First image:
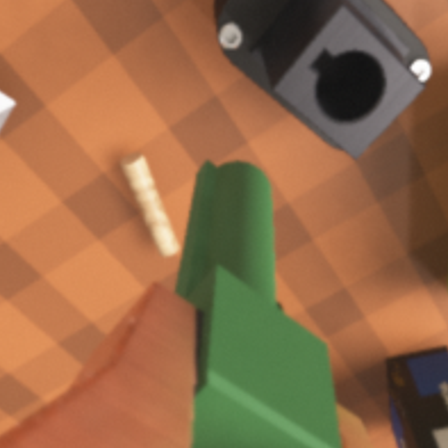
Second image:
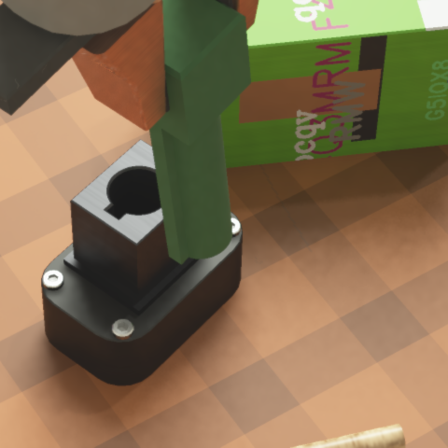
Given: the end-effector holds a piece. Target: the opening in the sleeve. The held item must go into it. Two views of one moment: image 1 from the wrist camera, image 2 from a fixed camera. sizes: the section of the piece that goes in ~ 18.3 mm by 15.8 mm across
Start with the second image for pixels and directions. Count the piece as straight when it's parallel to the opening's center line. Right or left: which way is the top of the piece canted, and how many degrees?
Left, 5 degrees
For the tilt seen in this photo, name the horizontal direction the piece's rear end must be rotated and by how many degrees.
Right, 5°
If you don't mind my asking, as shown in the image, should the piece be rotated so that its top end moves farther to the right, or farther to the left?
Its top end should move 5° farther to the right.
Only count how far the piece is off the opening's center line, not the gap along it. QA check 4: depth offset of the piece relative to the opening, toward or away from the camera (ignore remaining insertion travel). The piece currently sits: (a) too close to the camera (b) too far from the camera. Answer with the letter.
a
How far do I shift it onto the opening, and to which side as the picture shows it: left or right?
16 mm to the left
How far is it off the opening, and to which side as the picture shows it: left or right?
16 mm to the right
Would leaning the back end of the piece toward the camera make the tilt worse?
Yes
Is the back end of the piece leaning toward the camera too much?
Yes
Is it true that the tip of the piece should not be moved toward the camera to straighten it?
No
